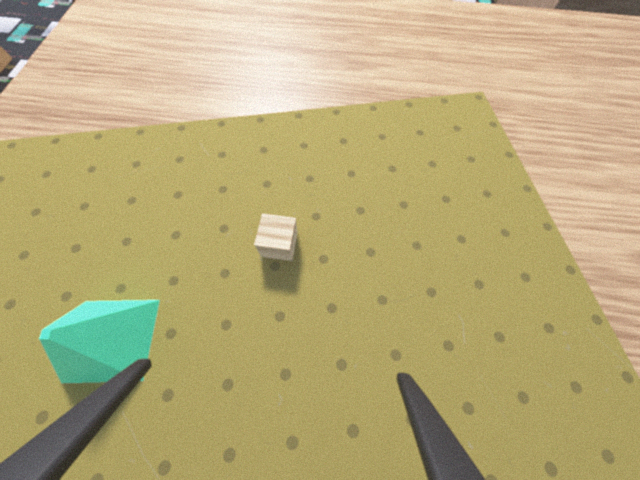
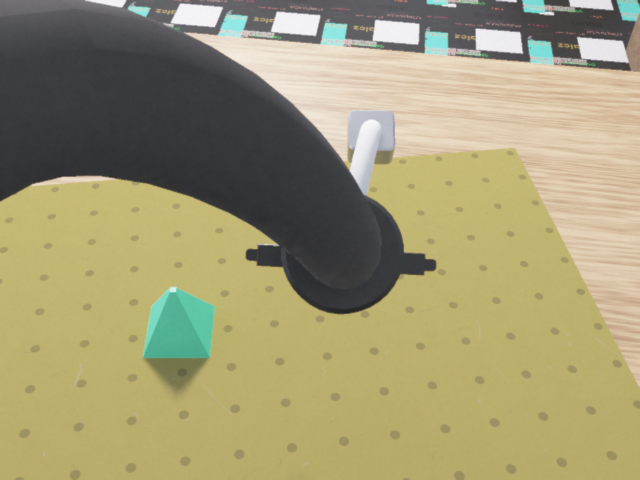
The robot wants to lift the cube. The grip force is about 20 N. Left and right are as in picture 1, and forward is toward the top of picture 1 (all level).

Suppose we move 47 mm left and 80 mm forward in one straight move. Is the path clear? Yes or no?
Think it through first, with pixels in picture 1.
Path of the gripper's tip: [273, 369] to [189, 192]
Height above the table: 113 mm to 113 mm
Nothing is in the way.
Answer: Yes
